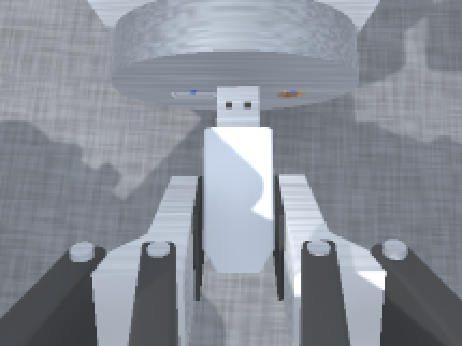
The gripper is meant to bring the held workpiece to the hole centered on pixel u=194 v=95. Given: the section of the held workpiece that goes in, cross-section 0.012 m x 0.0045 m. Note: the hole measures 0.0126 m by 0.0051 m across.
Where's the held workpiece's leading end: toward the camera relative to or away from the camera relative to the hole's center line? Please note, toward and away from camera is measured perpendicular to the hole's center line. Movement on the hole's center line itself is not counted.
Toward
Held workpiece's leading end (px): [237, 87]
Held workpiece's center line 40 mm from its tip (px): [238, 234]
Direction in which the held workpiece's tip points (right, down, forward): [-0.01, -0.96, 0.27]
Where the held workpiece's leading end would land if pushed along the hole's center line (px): [237, 78]
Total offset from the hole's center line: 25.6 mm
